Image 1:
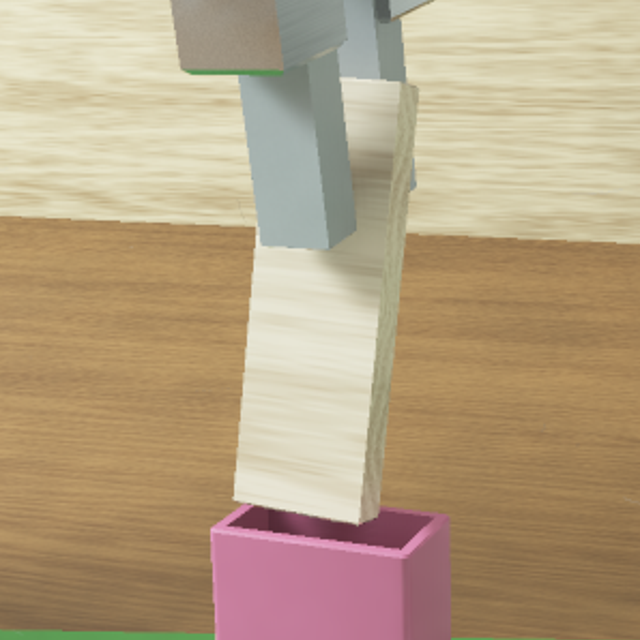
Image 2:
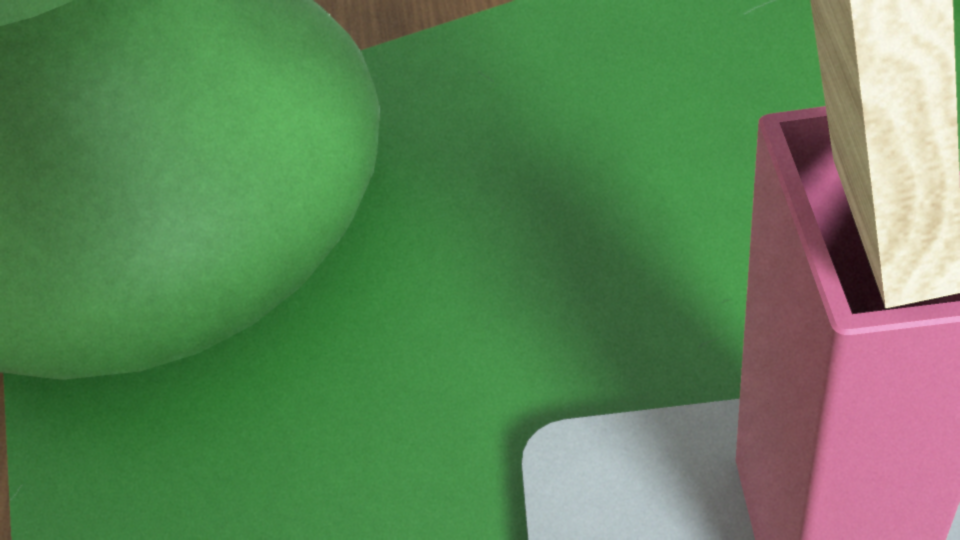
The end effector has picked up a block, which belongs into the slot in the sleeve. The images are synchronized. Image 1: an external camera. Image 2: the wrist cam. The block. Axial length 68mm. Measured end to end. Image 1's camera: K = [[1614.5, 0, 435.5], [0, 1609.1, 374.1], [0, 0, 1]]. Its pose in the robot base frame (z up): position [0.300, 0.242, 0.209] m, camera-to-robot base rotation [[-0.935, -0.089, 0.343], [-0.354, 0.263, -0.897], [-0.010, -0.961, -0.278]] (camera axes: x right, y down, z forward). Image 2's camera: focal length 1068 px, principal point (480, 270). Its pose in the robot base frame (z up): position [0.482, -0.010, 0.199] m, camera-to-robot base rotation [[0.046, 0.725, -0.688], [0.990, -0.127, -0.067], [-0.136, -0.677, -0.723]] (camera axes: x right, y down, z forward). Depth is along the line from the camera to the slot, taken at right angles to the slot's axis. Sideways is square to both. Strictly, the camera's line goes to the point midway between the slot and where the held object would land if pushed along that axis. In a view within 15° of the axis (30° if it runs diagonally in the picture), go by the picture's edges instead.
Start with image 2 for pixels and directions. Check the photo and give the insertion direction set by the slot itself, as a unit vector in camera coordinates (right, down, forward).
[0.14, 0.68, 0.72]
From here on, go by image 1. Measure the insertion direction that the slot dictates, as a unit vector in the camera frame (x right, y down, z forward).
[0.01, 0.96, 0.28]
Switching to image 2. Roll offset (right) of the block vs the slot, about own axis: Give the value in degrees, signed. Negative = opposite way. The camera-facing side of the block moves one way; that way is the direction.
-3
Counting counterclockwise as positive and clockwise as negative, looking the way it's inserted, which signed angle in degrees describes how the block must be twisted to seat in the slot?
3°
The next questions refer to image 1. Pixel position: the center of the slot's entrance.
(331, 521)
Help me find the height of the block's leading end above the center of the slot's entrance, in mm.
1.1 mm
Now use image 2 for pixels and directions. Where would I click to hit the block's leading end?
(893, 223)
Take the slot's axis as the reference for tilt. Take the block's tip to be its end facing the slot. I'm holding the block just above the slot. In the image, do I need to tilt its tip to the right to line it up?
No
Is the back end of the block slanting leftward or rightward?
It slants leftward.
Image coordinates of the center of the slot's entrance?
(881, 200)
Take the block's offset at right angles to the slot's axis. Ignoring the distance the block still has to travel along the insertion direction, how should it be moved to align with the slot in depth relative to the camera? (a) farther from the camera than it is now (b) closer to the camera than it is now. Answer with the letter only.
a
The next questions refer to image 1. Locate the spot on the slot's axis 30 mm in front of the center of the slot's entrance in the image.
(325, 338)
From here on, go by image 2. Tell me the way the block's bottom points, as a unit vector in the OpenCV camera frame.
[0.33, 0.67, 0.67]
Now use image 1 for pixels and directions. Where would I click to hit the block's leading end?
(305, 510)
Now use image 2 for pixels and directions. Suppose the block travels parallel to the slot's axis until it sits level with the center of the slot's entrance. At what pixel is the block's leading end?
(892, 231)
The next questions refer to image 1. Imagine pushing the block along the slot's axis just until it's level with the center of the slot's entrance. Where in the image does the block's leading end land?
(305, 517)
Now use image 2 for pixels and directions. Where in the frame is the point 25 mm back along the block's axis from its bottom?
(873, 22)
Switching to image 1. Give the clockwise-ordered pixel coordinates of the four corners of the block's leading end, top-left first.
(233, 502), (255, 496), (377, 519), (358, 526)
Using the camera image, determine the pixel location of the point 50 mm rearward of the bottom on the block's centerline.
(334, 196)
